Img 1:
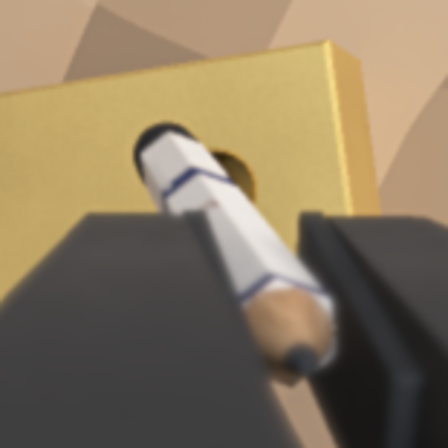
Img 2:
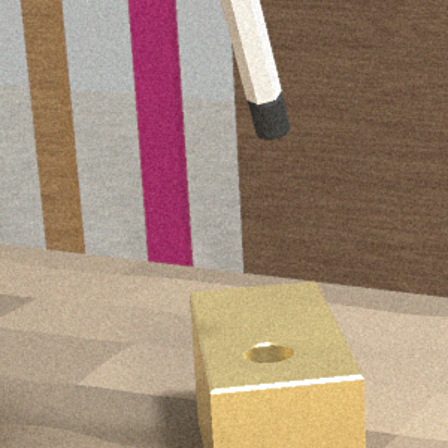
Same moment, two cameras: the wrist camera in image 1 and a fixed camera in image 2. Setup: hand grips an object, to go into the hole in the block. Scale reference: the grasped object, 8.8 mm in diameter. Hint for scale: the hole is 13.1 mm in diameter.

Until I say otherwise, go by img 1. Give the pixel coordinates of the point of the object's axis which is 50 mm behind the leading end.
x=208, y=218
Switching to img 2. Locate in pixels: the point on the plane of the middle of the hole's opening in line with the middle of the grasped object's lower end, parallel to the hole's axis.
x=283, y=360
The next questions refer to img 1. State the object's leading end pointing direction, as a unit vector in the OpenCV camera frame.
[0.05, -0.17, 0.98]
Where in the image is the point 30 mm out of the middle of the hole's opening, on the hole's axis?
x=175, y=187
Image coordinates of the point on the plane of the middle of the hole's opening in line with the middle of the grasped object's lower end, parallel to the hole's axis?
x=249, y=166
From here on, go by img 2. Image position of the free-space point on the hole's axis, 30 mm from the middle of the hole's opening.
x=264, y=247
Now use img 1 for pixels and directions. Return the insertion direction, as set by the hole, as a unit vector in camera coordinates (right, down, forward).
[0.35, 0.00, 0.93]
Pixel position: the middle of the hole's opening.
x=214, y=190
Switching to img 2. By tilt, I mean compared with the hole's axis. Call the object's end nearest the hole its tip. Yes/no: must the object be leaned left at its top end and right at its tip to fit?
no
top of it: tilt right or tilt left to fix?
right
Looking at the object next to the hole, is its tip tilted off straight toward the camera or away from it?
Its tip is tilted off away from the camera.
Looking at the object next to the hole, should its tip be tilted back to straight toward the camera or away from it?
Its tip should be tilted back toward the camera.
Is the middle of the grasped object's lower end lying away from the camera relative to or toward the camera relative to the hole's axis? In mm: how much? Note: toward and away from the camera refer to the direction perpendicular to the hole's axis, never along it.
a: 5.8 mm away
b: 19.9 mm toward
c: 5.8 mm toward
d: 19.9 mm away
c
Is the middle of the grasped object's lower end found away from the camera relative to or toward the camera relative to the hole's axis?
toward
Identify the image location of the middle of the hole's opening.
x=269, y=352
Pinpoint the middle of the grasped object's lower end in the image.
x=273, y=133
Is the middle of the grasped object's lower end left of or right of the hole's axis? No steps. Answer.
right
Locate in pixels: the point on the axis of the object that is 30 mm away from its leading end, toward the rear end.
x=246, y=27
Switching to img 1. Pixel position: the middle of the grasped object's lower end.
x=165, y=153
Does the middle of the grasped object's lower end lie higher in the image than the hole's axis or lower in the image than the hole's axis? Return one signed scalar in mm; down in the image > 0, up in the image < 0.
-3.9
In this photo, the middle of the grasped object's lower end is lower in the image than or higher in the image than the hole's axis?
higher
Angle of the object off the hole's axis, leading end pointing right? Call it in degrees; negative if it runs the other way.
-17.8
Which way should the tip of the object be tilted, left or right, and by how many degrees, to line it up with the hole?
Right, 17.8 degrees
